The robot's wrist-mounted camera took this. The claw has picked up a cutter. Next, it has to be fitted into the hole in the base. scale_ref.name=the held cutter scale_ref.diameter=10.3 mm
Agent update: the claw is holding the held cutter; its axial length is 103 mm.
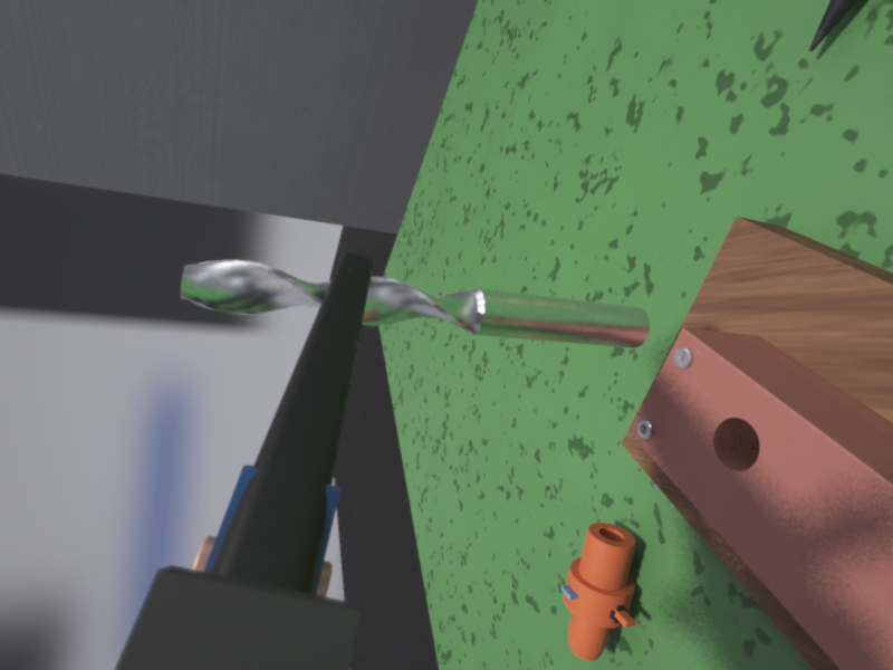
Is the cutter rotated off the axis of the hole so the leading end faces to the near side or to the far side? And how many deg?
0.0 deg
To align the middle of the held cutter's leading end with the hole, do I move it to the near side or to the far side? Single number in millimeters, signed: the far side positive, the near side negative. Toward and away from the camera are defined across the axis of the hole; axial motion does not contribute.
-21.6
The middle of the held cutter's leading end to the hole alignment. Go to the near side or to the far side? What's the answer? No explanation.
Near side
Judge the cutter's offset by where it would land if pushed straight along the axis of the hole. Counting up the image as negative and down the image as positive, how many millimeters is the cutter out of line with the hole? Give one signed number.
-25.6 mm
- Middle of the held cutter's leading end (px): (637, 327)
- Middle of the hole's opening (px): (735, 444)
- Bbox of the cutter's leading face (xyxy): [626, 311, 649, 344]
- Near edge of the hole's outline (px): (759, 448)
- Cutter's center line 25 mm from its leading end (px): (553, 319)
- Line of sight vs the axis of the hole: 39.8 deg
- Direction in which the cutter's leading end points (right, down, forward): [0.92, 0.07, 0.38]
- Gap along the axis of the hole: 8.9 mm
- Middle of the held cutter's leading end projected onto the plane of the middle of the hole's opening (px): (665, 330)
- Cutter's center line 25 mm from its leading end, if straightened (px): (553, 319)
